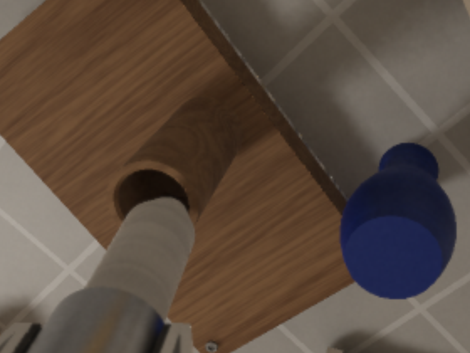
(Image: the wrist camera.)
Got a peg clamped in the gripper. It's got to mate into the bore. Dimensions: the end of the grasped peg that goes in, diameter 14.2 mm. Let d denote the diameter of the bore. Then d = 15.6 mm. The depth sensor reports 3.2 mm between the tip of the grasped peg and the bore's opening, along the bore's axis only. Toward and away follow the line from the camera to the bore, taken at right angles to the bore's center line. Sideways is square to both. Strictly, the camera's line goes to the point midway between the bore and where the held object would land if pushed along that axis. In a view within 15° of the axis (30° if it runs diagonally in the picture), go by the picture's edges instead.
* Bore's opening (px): (152, 204)
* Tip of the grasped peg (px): (168, 214)
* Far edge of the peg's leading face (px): (158, 227)
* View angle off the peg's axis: 29°
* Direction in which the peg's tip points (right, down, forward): [-0.01, -0.46, 0.89]
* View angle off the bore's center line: 30°
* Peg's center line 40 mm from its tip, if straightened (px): (96, 318)
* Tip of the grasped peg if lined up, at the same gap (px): (147, 210)
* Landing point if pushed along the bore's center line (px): (172, 207)
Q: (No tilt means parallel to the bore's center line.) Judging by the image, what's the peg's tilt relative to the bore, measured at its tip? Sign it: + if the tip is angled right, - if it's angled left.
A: -4°
